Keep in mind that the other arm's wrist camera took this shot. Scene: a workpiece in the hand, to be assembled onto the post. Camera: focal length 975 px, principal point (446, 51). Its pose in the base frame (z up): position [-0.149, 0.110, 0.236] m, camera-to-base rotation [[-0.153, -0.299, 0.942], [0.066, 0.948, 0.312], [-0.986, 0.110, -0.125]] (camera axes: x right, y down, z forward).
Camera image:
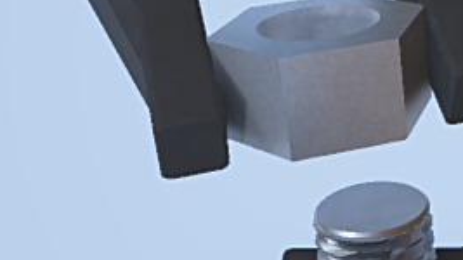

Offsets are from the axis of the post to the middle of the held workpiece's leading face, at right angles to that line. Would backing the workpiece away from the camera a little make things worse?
Yes
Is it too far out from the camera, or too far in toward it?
Too far out from the camera, 8.7 mm.
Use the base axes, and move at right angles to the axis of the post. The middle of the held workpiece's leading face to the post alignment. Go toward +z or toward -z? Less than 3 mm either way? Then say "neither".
-z
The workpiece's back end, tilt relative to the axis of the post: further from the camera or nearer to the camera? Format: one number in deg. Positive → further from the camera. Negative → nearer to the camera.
0
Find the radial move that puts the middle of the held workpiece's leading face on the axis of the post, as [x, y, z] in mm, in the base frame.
[-8.8, 0.0, -4.2]
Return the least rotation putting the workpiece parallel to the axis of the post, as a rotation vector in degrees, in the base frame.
[0, 0, 0]
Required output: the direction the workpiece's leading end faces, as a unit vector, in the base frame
[0.00, 1.00, 0.00]
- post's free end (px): (371, 205)
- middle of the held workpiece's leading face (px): (329, 117)
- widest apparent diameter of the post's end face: 110 px
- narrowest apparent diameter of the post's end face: 50 px
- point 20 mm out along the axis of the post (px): (356, 62)
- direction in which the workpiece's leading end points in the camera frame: [0.07, 0.95, 0.31]
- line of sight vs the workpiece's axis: 69 degrees
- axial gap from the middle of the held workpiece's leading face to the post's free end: 9.7 mm
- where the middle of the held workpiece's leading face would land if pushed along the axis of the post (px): (336, 181)
